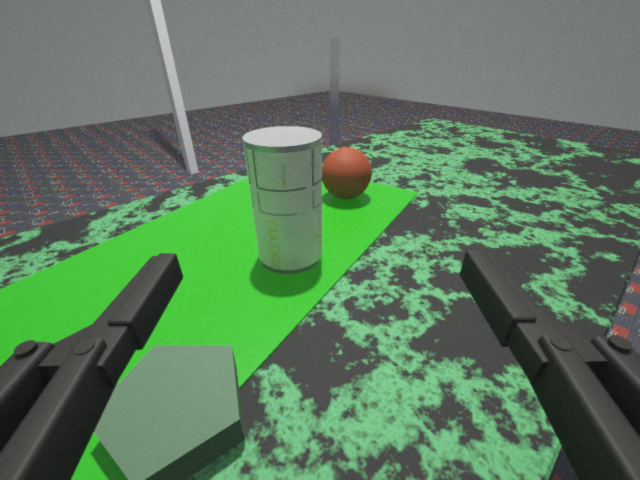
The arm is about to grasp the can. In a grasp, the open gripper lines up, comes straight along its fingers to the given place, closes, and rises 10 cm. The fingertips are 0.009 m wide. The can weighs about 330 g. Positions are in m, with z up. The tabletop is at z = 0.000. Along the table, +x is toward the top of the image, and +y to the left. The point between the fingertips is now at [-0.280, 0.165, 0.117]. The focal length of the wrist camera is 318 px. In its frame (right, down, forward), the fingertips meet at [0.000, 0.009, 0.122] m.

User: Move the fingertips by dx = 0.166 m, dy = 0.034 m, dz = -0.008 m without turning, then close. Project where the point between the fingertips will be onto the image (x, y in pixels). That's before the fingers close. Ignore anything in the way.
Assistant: [280, 153]

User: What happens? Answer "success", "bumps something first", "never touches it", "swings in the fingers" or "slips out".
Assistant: success
